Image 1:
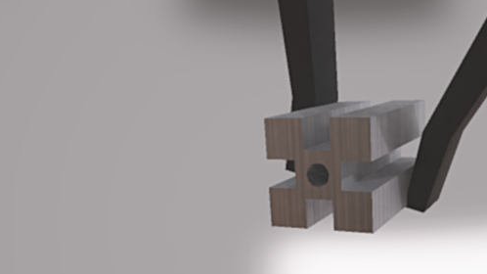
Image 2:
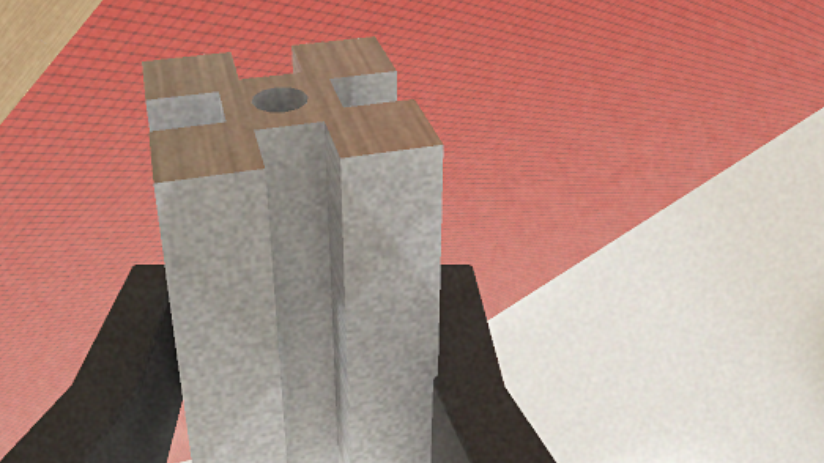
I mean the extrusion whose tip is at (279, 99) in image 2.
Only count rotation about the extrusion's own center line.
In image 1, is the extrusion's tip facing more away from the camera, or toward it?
toward
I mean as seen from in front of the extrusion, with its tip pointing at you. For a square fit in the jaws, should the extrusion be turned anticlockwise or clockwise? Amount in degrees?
clockwise, 14 degrees
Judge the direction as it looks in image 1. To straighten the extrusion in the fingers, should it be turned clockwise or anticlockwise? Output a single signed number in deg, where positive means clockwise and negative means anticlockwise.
14
